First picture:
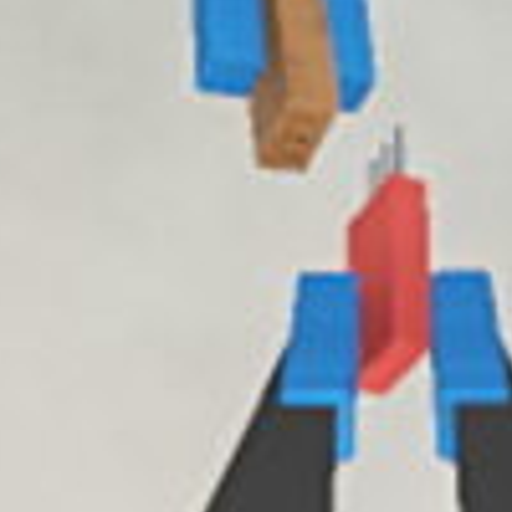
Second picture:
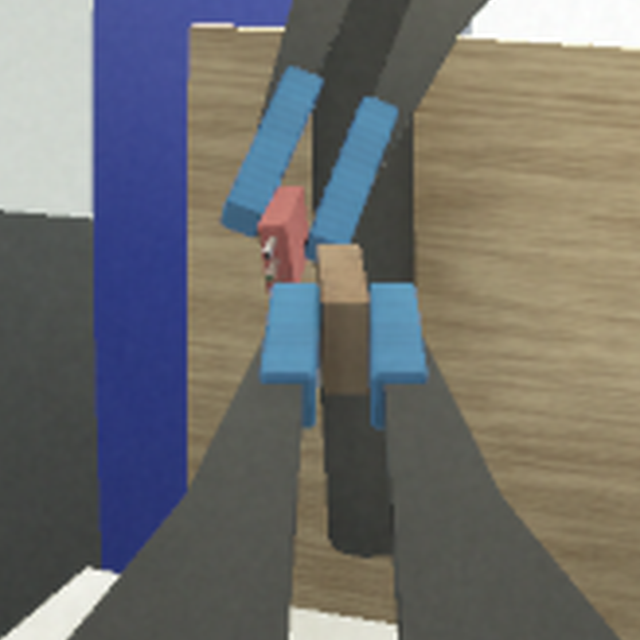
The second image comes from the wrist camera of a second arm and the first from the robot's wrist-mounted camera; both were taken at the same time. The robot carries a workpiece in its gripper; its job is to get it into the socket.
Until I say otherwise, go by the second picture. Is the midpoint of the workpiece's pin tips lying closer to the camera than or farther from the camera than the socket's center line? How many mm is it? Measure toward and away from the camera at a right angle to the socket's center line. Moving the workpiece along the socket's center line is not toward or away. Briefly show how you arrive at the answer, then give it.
The second picture: tip at (269, 277), socket at (338, 285)
The first picture: tip at (385, 144), socket at (298, 141)
Let g be the gap along the axis, d the offset away from the second picture's camera, and s the offset to the right in the second picture
s ≈ -10.2 mm
In the second picture it looks 2.3 mm out along the axis: 0.35 g - 0.93 d - 0.07 s = 2.3
In the first picture it looks 1.8 mm out along the axis: 0.82 g + 0.52 d - 0.24 s = 1.8
Solving: g = 0.2 mm, d = -1.6 mm
Final answer: closer, 1.6 mm
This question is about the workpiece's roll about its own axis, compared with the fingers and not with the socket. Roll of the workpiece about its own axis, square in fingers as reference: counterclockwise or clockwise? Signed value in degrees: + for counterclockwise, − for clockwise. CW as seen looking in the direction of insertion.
-27
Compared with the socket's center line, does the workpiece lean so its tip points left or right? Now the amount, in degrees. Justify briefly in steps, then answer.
Tip at (269, 277)
30 mm back along its center line: (294, 218)
If it were straight, that would be at (270, 217)
The difference has a component of 23.2 px right
At about 5.89 px/mm, that's 23.2 / 5.89 = 3.9 mm
Its back end leans asin(3.9 / 30) = 7° that way, so its tip points left
Final answer: left, 7°
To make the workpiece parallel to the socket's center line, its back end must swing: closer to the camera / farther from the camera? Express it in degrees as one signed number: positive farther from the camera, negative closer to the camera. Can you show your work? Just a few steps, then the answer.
Tip at (269, 277)
30 mm back along its center line: (294, 218)
If it were straight, that would be at (270, 217)
The difference has a component of 1.3 px farther from the camera
At about 5.59 px/mm, that's 1.3 / 5.59 = 0.2 mm
Its back end leans asin(0.2 / 30) = 0° that way
Final answer: 0
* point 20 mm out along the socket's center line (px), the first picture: (318, 291)
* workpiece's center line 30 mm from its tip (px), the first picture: (389, 370)
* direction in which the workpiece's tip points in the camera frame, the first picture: [-0.02, -0.82, 0.57]
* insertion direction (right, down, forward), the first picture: [-0.15, -0.83, 0.53]
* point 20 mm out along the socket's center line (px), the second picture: (333, 242)
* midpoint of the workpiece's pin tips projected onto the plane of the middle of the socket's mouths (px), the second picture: (269, 278)
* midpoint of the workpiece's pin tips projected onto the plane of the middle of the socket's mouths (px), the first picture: (385, 143)
